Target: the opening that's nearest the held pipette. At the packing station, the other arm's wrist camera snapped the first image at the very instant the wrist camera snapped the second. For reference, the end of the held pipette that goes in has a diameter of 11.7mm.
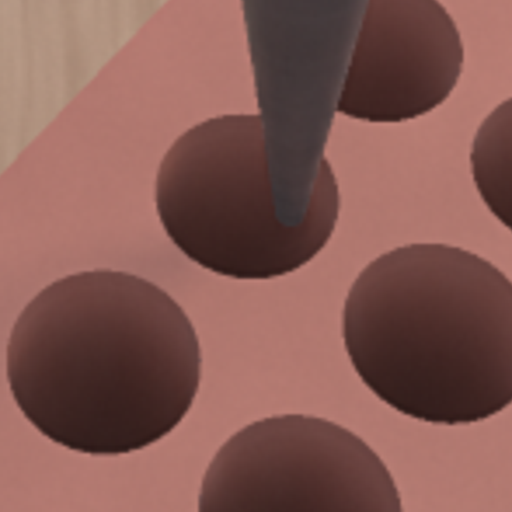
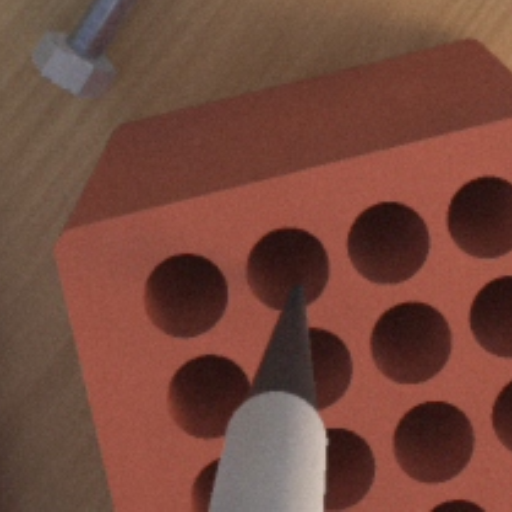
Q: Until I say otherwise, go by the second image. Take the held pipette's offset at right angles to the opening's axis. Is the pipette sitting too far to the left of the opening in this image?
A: No

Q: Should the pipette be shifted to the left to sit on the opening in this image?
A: Yes

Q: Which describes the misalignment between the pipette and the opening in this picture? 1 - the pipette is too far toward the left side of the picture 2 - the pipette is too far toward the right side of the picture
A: 2

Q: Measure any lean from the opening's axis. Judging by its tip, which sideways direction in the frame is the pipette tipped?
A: Right

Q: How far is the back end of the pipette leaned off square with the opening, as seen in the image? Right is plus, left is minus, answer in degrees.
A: -5°

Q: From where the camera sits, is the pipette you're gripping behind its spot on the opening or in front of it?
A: Behind

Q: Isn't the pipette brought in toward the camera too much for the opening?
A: No
